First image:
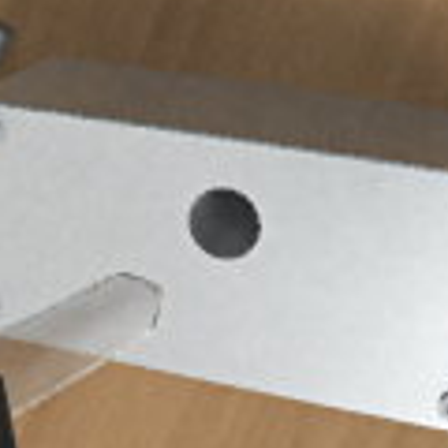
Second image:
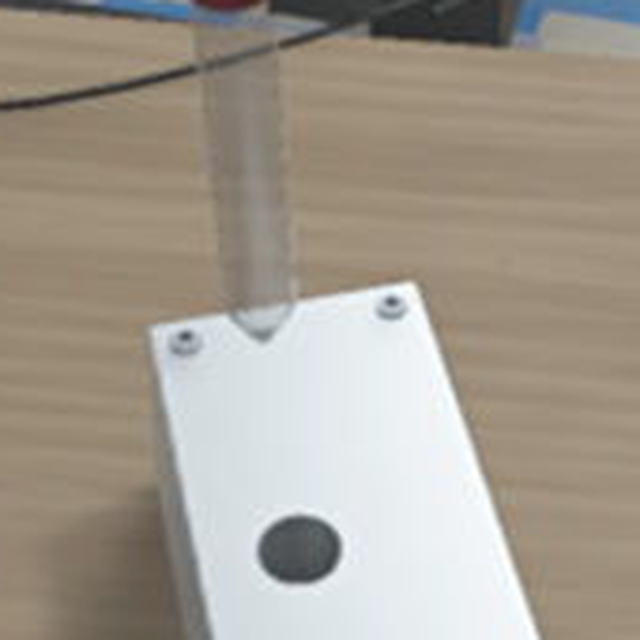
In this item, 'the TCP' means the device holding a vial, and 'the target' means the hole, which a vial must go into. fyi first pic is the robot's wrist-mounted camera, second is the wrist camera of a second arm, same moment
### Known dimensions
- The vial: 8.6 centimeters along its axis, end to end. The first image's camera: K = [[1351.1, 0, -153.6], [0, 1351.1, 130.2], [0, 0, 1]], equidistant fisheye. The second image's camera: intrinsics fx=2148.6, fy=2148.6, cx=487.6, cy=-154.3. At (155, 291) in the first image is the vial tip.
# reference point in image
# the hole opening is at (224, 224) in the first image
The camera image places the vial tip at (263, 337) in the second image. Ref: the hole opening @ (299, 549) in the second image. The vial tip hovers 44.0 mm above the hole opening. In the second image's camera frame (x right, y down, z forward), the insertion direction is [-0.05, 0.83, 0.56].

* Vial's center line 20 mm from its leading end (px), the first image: (85, 330)
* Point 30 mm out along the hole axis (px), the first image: (168, 284)
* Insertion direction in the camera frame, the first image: [0.53, -0.25, 0.81]
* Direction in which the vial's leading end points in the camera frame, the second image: [-0.02, 0.74, 0.68]
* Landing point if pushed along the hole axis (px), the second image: (265, 542)
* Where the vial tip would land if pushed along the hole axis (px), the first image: (240, 200)
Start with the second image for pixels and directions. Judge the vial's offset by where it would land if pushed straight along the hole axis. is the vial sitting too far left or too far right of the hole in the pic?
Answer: too far left
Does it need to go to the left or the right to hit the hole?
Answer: right
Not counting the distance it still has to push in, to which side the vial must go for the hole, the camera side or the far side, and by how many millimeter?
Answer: To the camera side, 1.5 mm.
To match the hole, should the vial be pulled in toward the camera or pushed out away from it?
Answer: Pulled in
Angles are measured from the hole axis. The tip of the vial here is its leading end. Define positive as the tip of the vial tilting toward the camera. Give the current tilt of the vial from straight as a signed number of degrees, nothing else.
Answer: -9
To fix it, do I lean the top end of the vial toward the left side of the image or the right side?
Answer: Right side
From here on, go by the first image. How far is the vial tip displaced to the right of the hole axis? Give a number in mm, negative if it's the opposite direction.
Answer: 2.5
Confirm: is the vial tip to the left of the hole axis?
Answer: No
